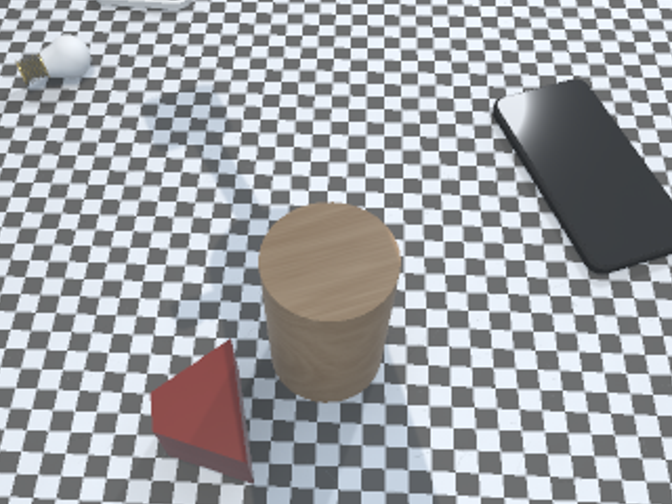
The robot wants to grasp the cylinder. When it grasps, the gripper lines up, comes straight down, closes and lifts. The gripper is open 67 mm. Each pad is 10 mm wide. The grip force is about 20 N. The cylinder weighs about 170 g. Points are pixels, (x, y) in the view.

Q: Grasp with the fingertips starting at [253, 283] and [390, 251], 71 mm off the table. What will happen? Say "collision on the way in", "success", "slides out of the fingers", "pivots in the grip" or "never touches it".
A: success
